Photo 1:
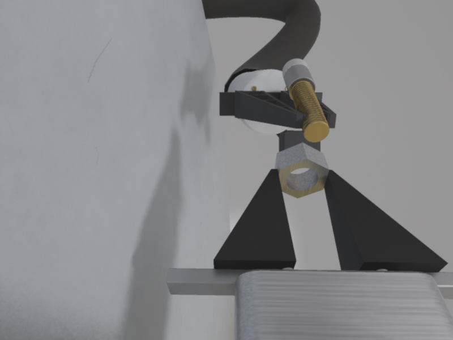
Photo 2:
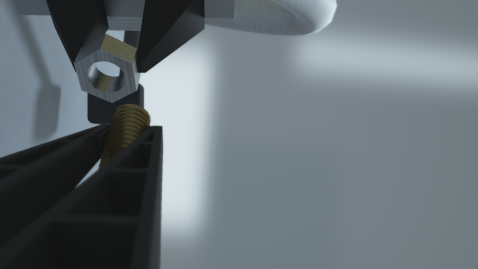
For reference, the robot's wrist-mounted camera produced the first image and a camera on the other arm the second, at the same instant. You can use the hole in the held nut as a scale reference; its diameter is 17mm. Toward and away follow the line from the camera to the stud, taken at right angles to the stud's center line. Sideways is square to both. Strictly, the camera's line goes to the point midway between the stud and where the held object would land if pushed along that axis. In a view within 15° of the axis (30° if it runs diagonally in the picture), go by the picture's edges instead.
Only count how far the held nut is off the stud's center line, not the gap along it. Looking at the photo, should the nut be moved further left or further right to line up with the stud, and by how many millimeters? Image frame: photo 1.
Further right, 15.1 mm
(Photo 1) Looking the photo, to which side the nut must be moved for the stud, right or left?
Right
